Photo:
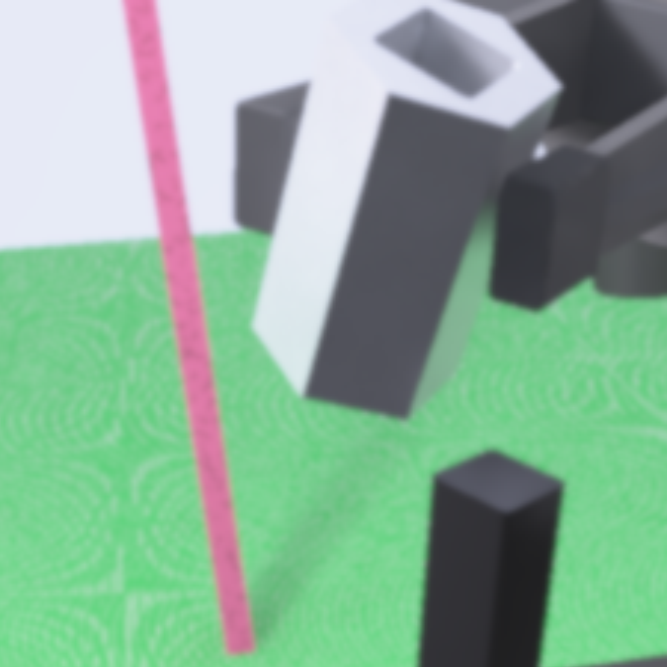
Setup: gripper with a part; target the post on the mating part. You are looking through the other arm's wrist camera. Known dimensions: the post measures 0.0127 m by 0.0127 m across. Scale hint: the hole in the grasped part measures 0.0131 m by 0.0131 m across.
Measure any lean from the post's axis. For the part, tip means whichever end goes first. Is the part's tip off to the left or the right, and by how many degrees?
The left, 12°
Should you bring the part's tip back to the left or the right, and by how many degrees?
The right, 12°
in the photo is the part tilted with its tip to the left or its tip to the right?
left
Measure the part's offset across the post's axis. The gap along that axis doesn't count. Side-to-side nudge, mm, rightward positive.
19.7 mm
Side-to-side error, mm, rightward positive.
-19.7 mm
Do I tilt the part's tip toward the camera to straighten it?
Yes.
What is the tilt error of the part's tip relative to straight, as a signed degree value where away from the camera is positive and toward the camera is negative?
+16°
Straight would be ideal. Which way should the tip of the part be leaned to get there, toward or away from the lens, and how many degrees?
Toward the lens, 16°
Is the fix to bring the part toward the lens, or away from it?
Toward the lens, 18.9 mm.
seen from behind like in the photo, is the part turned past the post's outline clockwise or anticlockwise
anticlockwise
